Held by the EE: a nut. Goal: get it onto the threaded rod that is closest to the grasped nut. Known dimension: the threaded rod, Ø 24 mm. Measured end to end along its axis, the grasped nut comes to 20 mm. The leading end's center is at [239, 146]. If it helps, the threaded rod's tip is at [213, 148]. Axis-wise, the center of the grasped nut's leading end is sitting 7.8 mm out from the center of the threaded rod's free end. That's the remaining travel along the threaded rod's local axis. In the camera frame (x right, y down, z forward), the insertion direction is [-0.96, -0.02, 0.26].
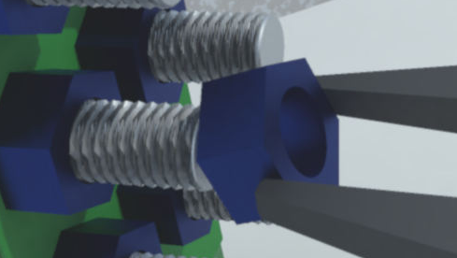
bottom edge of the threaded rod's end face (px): [210, 188]
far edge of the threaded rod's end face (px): [228, 149]
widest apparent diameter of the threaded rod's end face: 80 px
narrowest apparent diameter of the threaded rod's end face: 31 px
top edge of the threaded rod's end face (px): [216, 109]
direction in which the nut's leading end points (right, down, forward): [-0.88, 0.25, 0.40]
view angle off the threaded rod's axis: 67°
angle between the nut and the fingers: 22°
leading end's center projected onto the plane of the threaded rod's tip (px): [213, 144]
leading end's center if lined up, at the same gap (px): [240, 150]
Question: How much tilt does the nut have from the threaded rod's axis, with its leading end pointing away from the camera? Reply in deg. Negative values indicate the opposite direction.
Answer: 11
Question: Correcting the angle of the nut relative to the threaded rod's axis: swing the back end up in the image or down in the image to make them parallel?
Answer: down
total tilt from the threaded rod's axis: 18°
